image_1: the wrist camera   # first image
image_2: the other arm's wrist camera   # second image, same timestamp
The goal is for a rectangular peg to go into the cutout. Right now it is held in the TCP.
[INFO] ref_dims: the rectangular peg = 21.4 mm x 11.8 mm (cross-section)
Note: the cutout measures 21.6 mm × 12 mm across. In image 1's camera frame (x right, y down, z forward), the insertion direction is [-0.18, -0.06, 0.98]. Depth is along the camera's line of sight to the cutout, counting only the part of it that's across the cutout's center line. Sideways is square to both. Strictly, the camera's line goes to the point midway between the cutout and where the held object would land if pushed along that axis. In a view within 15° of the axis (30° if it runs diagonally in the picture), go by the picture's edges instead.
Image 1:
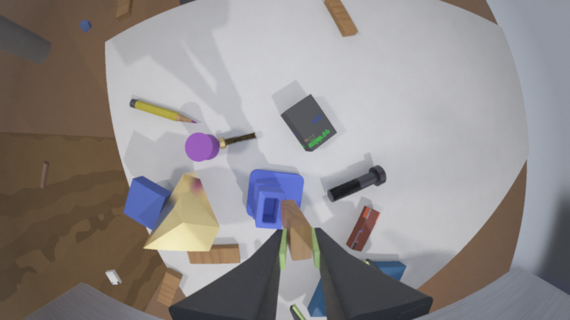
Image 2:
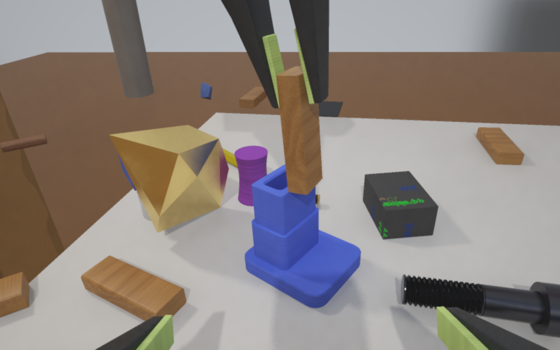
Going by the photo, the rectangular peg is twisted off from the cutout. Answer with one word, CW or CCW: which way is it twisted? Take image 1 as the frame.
CCW

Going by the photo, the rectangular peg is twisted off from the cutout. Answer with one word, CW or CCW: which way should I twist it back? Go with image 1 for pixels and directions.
CW

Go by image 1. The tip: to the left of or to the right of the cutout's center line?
Right

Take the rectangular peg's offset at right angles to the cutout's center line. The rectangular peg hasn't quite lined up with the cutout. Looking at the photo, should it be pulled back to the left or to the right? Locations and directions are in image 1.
It should be pulled back to the left.

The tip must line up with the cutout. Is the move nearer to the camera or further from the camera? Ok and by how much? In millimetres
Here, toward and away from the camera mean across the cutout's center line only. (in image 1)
Nearer, 7.5 mm

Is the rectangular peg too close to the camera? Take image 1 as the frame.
No.

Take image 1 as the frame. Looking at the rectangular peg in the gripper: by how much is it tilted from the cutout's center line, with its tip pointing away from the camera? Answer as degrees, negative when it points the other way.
2.6

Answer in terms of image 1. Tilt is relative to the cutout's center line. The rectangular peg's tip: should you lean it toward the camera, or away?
toward
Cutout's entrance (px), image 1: (270, 211)
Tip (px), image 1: (288, 212)
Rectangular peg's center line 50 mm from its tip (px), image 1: (298, 236)
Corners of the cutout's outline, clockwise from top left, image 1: (265, 197), (279, 199), (276, 223), (262, 222)
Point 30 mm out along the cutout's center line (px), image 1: (276, 224)
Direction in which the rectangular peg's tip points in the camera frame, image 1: [-0.11, -0.05, 0.99]
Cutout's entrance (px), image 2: (284, 178)
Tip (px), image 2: (305, 184)
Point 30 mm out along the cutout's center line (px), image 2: (282, 128)
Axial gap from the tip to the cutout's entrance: 0.8 mm
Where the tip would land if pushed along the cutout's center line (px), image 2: (305, 185)
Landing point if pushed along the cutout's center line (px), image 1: (287, 211)

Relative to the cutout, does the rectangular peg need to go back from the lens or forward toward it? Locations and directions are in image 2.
Back from the lens, 8.3 mm.
